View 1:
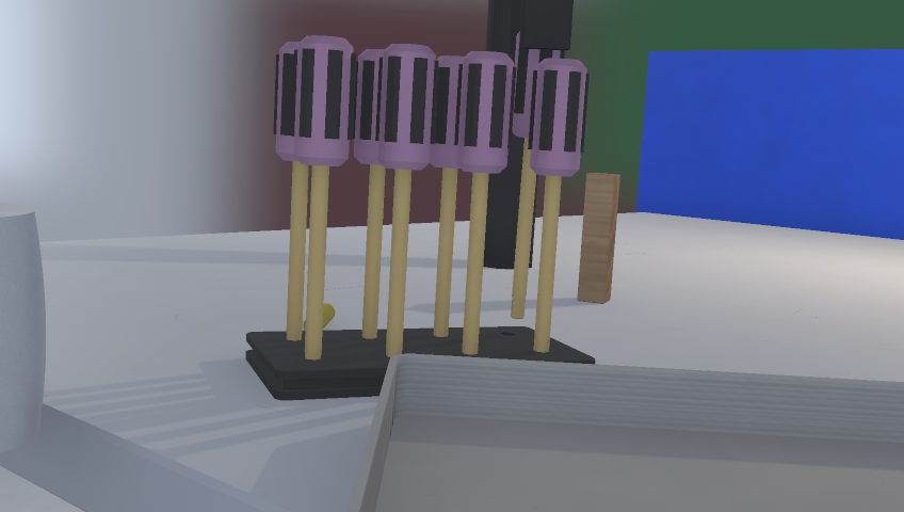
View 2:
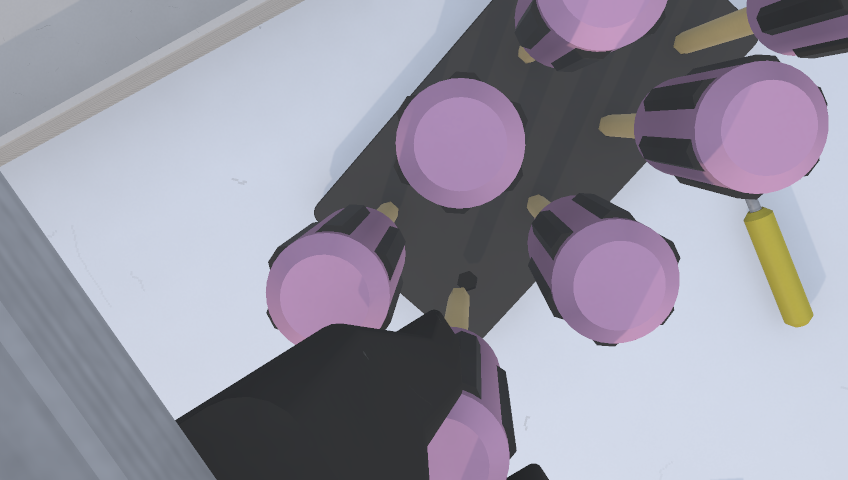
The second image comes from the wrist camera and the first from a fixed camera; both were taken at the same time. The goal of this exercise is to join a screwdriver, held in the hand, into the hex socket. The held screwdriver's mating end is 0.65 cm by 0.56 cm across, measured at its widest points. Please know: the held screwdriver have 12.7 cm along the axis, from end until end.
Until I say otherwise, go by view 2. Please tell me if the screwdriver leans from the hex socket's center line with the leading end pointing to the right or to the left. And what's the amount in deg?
Right, 2°
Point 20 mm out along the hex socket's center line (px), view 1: (510,290)
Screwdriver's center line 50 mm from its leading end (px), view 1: (526,207)
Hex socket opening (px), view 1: (507,333)
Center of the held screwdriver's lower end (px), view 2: (459,296)
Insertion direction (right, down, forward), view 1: [-0.06, 0.99, 0.12]
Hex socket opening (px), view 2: (467,281)
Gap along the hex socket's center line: 7 mm
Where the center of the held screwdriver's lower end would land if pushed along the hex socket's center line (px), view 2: (459,291)
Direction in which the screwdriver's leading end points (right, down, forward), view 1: [-0.07, 0.98, 0.17]

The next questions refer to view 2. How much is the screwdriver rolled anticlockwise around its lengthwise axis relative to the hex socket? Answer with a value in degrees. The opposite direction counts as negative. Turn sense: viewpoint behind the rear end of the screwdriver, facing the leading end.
-16

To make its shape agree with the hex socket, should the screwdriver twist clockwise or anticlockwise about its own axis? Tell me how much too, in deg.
Anticlockwise, 16°
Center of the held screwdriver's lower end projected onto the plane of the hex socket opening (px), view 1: (516,333)
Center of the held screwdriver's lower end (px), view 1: (517,317)

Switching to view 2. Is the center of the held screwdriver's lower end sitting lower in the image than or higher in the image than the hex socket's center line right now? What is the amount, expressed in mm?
Lower, 3 mm
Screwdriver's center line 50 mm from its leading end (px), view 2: (454,335)
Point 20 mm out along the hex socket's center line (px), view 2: (468,295)

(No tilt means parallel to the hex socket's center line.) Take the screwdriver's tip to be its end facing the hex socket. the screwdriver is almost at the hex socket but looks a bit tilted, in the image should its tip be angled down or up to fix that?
its tip should be angled up.

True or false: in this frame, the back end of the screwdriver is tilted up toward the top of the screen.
True

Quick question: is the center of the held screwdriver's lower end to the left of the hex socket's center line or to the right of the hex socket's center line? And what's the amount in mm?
Left, 3 mm

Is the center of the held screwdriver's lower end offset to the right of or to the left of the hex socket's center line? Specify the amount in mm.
Left, 3 mm
